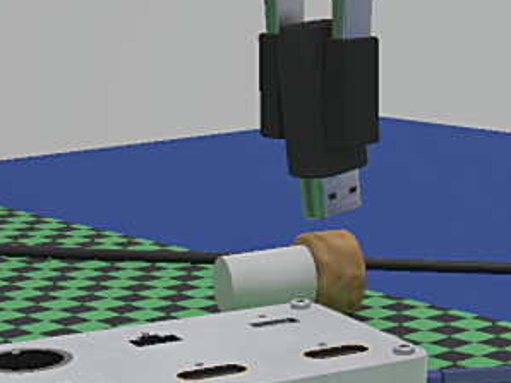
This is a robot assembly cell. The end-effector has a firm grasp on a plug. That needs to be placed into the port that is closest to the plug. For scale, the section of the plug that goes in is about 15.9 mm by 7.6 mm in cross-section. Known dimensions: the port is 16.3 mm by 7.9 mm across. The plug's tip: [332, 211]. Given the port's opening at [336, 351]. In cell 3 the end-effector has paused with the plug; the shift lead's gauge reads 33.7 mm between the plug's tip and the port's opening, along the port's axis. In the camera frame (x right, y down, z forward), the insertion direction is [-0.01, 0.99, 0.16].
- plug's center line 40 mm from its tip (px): [316, 39]
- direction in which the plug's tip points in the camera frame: [0.07, 0.97, 0.22]
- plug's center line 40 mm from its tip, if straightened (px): [331, 37]
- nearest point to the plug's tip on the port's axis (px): [335, 210]
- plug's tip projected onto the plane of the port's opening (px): [333, 352]
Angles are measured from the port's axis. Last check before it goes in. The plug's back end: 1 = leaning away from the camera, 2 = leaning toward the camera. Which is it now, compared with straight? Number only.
2
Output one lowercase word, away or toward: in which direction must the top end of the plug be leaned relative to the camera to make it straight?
away
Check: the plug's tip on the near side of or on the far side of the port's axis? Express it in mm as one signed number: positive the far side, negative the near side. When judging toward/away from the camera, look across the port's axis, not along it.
-0.5
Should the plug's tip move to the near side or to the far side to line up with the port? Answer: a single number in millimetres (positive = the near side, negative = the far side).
-0.5
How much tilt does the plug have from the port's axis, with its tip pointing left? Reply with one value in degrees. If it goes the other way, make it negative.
-5
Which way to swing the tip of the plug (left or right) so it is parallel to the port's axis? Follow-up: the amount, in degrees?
left, 5 deg
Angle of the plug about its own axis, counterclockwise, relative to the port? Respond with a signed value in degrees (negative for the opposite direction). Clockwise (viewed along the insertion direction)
19
